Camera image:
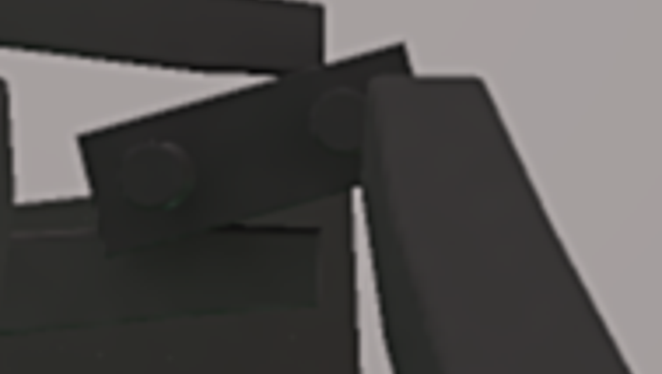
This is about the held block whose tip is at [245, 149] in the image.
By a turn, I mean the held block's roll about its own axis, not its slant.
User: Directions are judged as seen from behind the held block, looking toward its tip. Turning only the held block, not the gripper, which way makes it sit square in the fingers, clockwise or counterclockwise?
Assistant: counterclockwise
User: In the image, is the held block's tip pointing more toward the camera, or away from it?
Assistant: toward
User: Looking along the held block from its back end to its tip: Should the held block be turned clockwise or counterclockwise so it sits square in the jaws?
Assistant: counterclockwise
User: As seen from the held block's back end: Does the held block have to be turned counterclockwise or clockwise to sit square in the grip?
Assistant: counterclockwise
